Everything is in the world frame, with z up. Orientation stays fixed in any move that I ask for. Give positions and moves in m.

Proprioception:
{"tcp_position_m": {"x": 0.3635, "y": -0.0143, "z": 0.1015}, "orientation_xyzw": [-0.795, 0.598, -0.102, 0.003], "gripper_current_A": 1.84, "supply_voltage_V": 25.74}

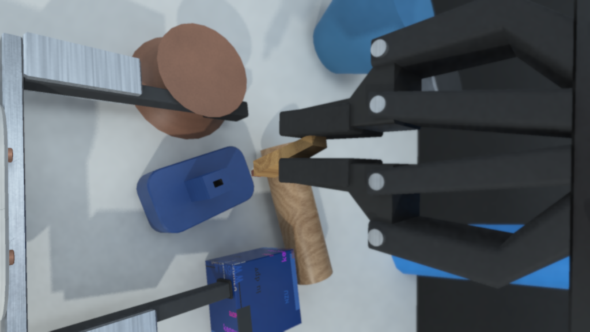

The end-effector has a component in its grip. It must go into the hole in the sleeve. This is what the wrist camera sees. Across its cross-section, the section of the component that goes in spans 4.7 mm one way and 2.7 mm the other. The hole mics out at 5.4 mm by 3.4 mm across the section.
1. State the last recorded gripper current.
1.84 A
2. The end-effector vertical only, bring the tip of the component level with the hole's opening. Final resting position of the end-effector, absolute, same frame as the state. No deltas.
{"x": 0.3635, "y": -0.0143, "z": 0.0735}
